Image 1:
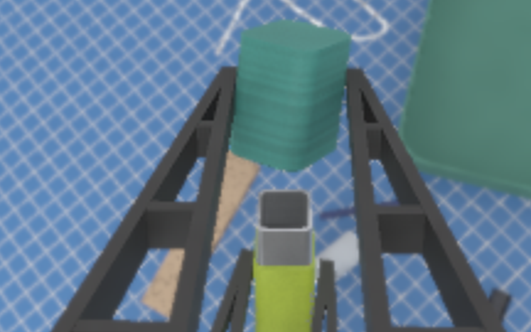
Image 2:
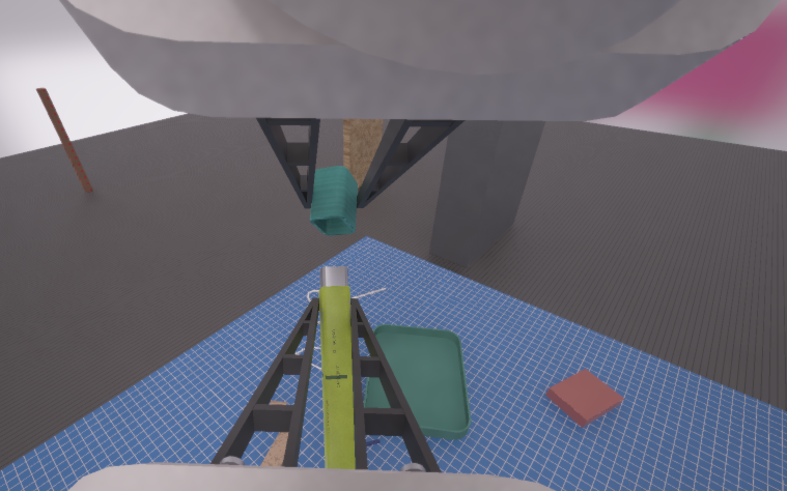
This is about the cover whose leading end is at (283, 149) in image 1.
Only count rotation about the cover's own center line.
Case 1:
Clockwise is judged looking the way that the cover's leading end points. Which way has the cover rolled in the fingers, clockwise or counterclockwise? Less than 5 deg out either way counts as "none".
clockwise
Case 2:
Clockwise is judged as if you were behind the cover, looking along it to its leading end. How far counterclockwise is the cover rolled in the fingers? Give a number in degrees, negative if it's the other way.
-27
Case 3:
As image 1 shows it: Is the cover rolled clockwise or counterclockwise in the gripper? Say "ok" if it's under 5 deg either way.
clockwise
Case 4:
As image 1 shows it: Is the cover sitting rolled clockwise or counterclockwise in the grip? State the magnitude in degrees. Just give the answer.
clockwise, 27 deg
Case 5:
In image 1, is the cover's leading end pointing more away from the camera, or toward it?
away
